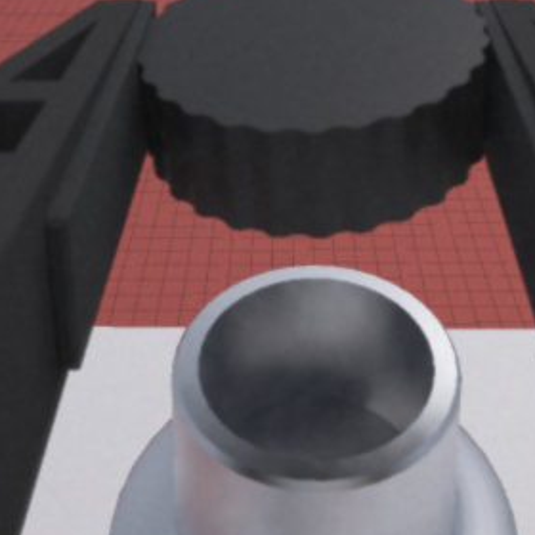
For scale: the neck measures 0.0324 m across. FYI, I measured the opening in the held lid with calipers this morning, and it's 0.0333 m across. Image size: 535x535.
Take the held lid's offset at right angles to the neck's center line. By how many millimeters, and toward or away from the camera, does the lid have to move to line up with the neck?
5 mm toward the camera.

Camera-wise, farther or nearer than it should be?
Farther

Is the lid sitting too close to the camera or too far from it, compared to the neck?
Too far

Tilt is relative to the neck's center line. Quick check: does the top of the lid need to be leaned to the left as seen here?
No.

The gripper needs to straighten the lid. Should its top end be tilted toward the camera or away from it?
away

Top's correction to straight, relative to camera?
4° away from the camera.
